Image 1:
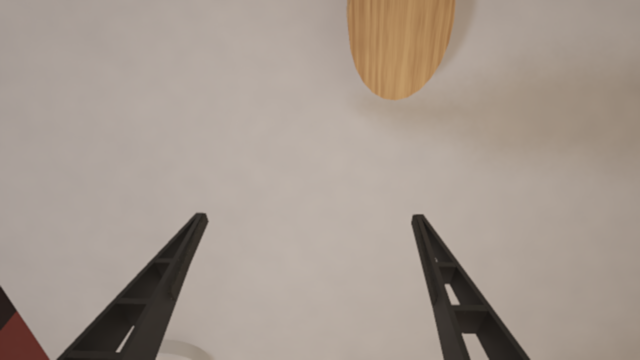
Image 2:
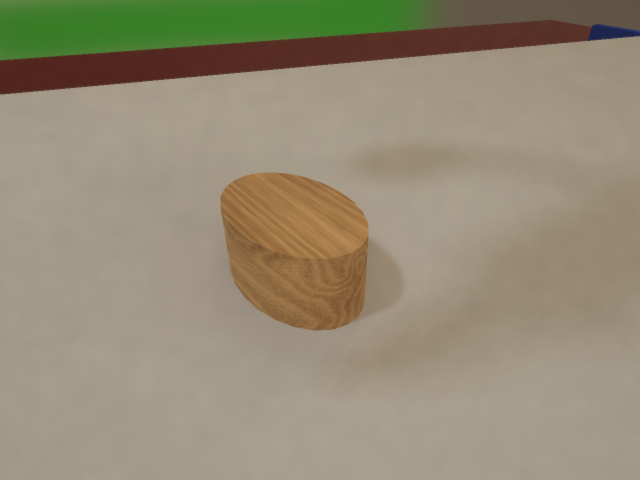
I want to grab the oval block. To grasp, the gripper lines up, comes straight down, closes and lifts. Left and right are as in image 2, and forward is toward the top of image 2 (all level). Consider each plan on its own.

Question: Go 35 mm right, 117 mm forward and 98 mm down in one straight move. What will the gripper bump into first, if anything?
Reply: The oval block

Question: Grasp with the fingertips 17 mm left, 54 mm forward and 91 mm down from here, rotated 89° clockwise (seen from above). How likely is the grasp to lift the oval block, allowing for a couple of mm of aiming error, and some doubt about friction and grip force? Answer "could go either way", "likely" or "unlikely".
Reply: unlikely

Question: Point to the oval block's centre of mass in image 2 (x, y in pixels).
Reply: [292, 243]

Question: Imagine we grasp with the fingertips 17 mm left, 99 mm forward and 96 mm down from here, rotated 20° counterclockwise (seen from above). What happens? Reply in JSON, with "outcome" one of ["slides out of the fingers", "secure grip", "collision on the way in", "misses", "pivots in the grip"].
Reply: {"outcome": "misses"}

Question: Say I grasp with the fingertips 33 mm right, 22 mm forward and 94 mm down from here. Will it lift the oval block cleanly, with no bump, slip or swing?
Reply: No.

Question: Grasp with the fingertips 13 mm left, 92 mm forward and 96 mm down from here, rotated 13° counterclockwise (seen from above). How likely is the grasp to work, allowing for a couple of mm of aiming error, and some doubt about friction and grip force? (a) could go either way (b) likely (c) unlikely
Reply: c

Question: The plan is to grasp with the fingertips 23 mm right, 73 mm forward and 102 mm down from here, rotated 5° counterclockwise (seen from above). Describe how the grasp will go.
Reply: A finger hits the oval block on the way in.

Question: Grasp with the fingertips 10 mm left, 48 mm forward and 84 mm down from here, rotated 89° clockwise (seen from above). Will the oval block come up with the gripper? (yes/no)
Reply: no

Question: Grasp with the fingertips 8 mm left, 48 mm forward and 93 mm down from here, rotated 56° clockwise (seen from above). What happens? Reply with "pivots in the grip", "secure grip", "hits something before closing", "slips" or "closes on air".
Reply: hits something before closing

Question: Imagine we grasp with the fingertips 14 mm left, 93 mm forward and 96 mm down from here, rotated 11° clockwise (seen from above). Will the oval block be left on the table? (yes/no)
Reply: yes
